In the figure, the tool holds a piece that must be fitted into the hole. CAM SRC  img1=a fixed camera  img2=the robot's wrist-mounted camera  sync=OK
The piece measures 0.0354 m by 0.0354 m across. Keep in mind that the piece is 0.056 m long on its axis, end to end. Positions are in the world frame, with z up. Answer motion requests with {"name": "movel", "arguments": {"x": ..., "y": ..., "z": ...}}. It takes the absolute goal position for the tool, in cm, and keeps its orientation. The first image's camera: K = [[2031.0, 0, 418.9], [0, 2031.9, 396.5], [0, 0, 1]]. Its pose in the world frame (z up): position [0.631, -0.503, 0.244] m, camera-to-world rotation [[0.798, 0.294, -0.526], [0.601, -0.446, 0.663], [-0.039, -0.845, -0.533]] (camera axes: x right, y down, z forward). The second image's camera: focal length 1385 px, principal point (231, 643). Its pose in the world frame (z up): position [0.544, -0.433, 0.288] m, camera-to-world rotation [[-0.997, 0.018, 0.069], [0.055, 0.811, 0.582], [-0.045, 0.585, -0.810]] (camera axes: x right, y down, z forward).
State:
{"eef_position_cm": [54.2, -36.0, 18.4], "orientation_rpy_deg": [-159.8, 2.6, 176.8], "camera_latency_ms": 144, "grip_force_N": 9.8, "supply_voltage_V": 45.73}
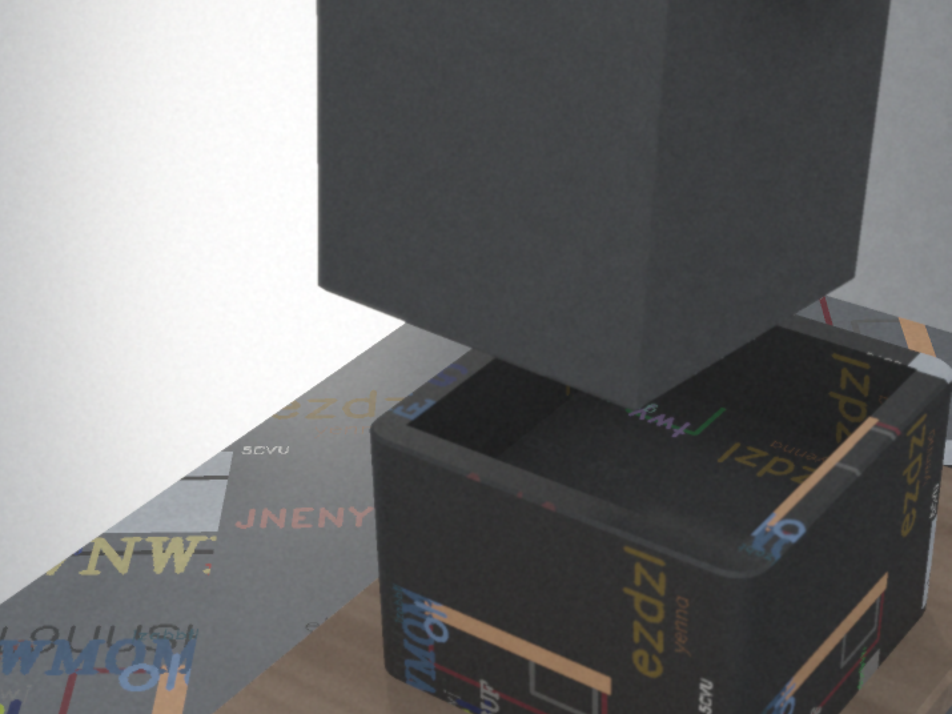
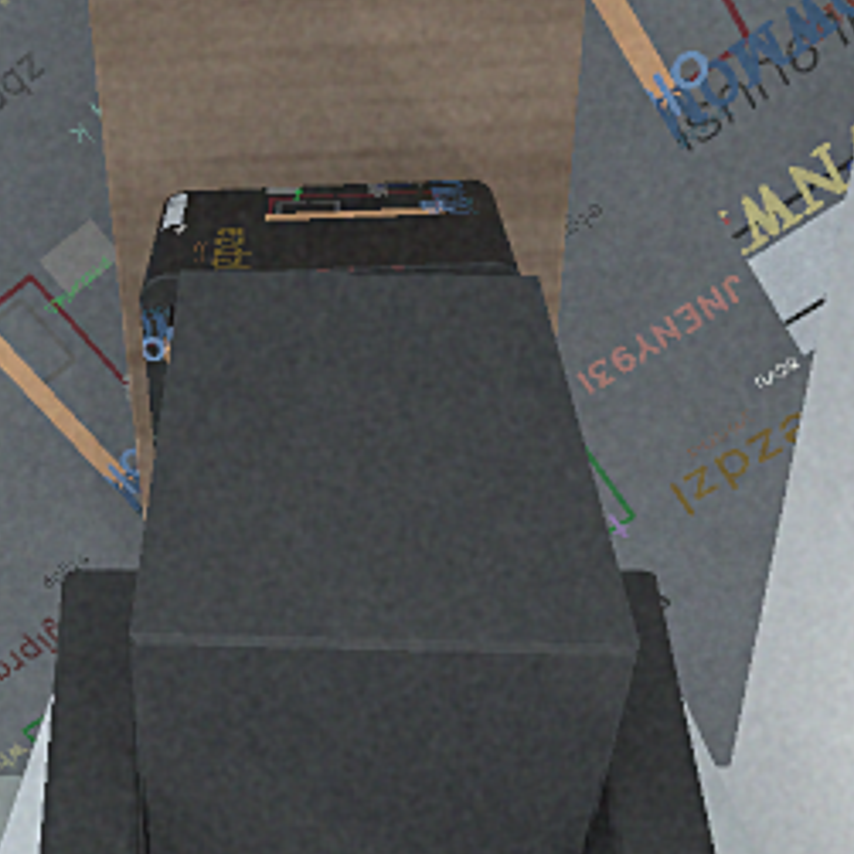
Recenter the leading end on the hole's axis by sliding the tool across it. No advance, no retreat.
{"name": "movel", "arguments": {"x": 54.4, "y": -34.9, "z": 18.4}}
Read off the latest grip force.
9.8 N
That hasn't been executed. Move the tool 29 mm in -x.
{"name": "movel", "arguments": {"x": 51.3, "y": -36.0, "z": 18.4}}
